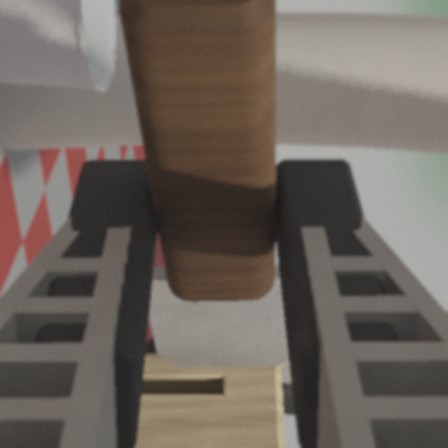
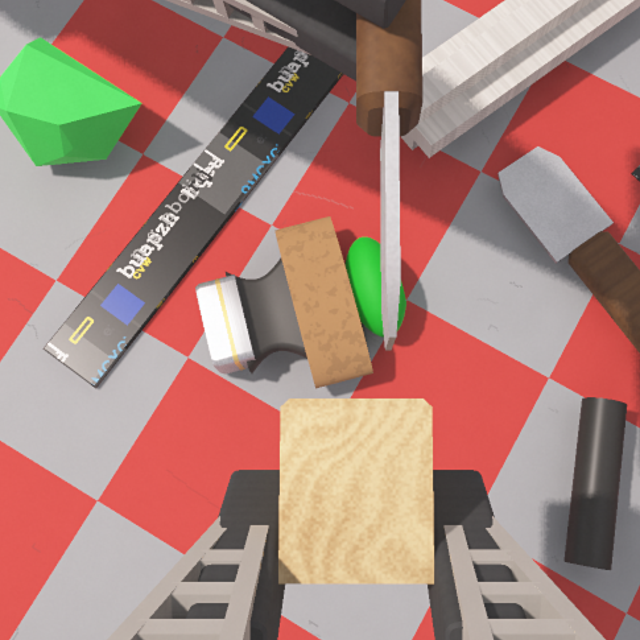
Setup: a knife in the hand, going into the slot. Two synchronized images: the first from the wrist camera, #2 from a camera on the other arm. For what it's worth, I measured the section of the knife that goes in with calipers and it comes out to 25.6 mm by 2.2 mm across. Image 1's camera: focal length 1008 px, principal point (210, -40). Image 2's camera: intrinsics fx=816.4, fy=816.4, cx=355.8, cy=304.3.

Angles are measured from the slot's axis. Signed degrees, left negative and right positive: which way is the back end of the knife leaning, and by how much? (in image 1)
-2°

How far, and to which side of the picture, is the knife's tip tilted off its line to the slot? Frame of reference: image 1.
2° to the right

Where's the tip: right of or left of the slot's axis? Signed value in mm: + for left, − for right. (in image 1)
-14

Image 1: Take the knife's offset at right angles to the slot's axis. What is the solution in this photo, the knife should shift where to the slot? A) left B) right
A
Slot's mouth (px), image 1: (155, 385)
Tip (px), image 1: (229, 364)
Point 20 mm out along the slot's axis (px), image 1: (149, 345)
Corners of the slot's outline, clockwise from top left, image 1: (87, 377), (223, 376), (223, 393), (86, 393)
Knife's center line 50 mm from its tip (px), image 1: (218, 240)
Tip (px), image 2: (390, 344)
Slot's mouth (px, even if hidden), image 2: (384, 400)
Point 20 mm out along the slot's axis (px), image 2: (383, 292)
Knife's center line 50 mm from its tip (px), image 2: (388, 64)
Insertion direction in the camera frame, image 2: [0.00, 0.99, -0.13]
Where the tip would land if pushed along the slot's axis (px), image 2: (390, 399)
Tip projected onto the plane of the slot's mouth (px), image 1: (228, 381)
